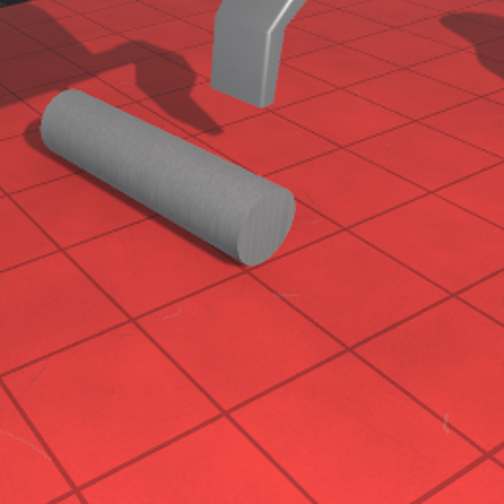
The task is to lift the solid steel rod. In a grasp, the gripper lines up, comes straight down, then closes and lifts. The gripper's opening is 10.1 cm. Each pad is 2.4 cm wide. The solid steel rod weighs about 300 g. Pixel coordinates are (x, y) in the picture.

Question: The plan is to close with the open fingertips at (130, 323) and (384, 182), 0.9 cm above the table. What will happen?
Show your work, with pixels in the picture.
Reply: Way in: clear.
The fingers overlap it by 1.5 cm from their tips.
Width at the pads: 2.2 cm
Once gripped, the pads press on it head-on.
Weight: about 300 g
Center of mass: (154, 167), 4.4 cm horizontally from the middle of where it's gripped
The pads can hold that.
Answer: It's held firmly, and lifts cleanly.
